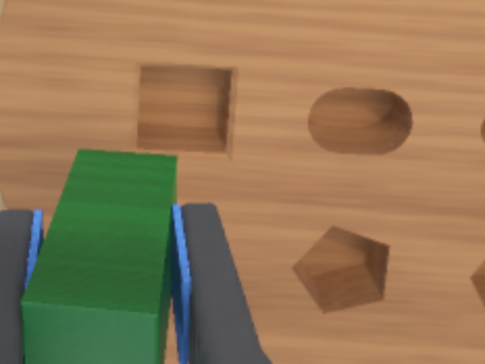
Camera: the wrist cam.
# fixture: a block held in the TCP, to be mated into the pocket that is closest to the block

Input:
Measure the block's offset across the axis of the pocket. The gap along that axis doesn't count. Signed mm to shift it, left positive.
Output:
-12 mm
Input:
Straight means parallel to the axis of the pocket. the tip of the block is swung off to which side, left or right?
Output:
right
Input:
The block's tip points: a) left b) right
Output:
b
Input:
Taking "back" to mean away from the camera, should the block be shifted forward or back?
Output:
back
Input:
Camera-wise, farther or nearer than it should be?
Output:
Nearer
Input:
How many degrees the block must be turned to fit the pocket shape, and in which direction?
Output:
2.7° clockwise
